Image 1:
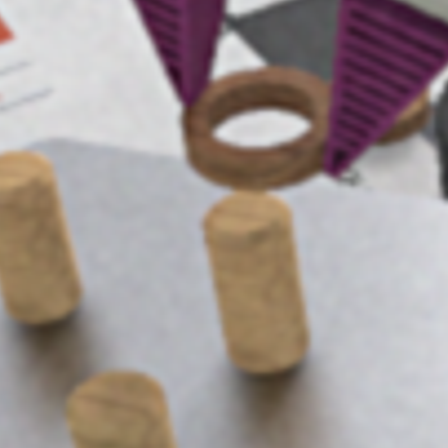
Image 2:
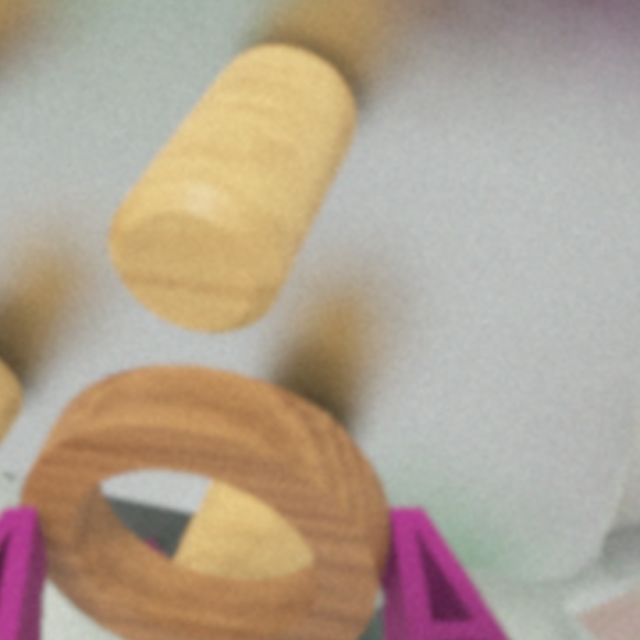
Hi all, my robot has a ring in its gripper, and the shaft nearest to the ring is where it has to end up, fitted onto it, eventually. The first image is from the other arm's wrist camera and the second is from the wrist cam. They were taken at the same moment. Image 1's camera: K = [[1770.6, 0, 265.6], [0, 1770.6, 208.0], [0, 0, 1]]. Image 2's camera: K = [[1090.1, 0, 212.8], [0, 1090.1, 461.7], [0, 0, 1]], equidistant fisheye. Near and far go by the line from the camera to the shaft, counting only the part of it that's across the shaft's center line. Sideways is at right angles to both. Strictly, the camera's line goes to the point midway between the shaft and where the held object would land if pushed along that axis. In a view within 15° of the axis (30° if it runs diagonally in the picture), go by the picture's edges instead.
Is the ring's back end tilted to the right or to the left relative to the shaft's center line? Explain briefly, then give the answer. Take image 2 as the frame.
Leading end at (215,500)
10 mm back along its center line: (180,595)
If it were straight, that would be at (173,593)
The difference has a component of 7.6 px to the right
At about 13.3 px/mm, that's 7.6 / 13.3 = 0.6 mm
Its back end leans asin(0.6 / 10) = 3° that way, so its leading end points to the left
So: right
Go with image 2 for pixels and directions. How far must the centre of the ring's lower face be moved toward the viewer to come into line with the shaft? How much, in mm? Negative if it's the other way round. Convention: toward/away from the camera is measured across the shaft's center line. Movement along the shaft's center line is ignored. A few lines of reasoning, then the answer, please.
Image 2: leading end at (215,500), shaft at (186,272)
Image 1: leading end at (263,143), shaft at (245,210)
Let g be the gap along the axis, d the offset away from image 2's camera, and s the offset to the right in image 2
s ≈ 11.4 mm
In image 2 it looks 14.4 mm out along the axis: 0.65 g + 0.76 d - 0.07 s = 14.4
In image 1 it looks 11.3 mm out along the axis: 0.8 g - 0.34 d - 0.49 s = 11.3
Solving: g = 21.7 mm, d = 1.4 mm
So: 1.4
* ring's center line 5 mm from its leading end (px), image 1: (261,121)
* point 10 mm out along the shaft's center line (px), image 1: (238,168)
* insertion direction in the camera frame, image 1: [0.13, 0.79, 0.60]
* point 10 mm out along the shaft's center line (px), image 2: (147,335)
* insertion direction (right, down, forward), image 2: [0.32, -0.68, 0.66]
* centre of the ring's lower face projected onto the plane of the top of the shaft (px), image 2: (288,338)
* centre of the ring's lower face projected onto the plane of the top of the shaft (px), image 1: (278,238)
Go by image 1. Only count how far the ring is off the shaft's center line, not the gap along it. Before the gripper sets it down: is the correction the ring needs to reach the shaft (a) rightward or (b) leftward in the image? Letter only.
b
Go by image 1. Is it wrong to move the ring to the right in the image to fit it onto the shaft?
Yes
